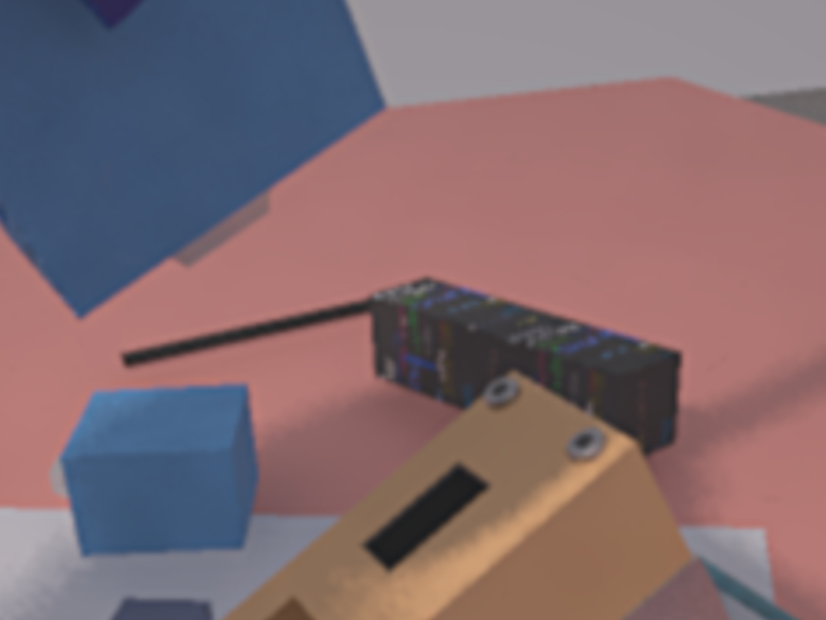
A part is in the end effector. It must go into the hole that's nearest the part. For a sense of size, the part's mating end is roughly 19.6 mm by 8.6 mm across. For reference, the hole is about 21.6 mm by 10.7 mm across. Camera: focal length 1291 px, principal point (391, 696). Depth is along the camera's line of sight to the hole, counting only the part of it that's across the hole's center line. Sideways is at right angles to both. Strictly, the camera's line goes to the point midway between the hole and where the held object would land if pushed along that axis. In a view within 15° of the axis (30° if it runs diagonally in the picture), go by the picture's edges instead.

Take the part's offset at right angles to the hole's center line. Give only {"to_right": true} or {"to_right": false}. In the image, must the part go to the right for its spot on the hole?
{"to_right": true}

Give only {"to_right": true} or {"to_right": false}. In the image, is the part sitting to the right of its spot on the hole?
{"to_right": false}

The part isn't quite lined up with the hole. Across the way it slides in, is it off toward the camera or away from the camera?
away

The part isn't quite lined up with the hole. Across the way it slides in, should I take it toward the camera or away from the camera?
toward

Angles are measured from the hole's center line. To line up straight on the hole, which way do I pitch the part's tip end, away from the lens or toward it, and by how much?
Toward the lens, 7°

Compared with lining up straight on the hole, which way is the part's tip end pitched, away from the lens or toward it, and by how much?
Away from the lens, 7°

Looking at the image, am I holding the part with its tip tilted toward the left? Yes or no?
Yes
